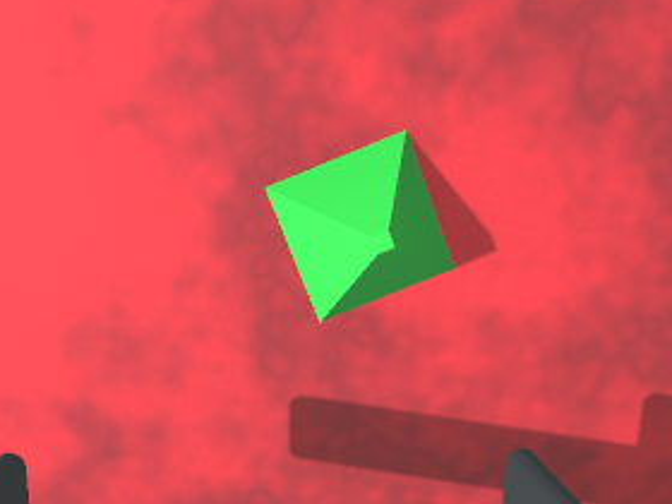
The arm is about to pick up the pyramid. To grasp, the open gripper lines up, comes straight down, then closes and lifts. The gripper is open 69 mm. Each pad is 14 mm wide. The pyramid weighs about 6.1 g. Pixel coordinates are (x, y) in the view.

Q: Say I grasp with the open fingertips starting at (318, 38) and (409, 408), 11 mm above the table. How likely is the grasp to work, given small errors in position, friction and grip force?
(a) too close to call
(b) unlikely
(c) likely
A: a
